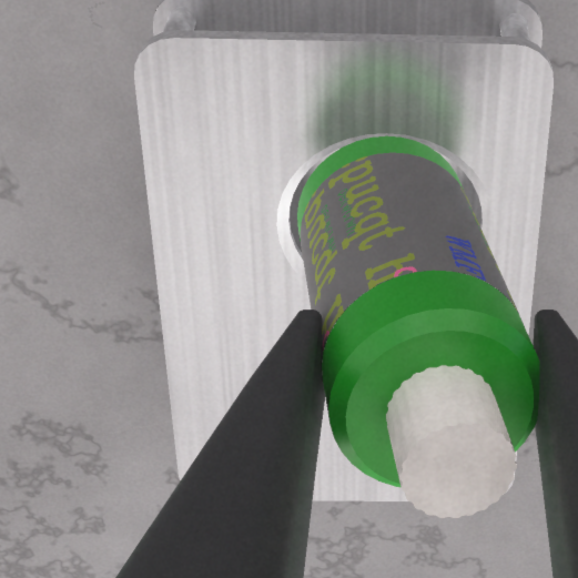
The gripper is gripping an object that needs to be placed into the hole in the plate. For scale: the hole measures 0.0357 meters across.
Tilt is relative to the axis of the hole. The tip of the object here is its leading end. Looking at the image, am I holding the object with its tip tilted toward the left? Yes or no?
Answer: Yes
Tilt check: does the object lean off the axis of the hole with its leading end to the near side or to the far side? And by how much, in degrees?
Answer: 7° to the far side
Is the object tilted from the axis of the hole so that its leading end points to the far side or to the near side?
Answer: Far side
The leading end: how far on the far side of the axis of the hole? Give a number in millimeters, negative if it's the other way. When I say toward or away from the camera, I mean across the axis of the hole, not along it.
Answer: -10.6
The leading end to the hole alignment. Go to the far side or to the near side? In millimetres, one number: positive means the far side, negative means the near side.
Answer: 10.6
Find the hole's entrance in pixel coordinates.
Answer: (385,226)
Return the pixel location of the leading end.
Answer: (380,208)
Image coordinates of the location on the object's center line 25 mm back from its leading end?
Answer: (402,282)
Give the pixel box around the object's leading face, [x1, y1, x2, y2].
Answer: [308, 142, 450, 270]
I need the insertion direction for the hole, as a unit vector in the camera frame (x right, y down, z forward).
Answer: [-0.02, -0.54, 0.84]
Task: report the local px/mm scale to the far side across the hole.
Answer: 4.5
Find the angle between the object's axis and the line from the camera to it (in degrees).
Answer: 28
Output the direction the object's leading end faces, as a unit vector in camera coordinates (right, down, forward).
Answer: [-0.17, -0.43, 0.89]
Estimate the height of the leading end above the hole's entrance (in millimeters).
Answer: 9.6
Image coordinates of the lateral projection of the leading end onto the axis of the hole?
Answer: (385,258)
